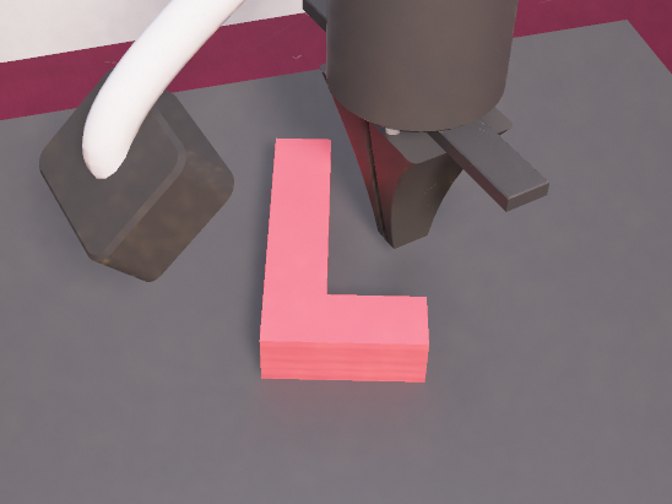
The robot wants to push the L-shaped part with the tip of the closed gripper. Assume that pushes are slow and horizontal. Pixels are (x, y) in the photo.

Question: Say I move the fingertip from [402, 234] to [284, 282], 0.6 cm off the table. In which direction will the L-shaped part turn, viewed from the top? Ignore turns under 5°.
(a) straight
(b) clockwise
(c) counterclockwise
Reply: c
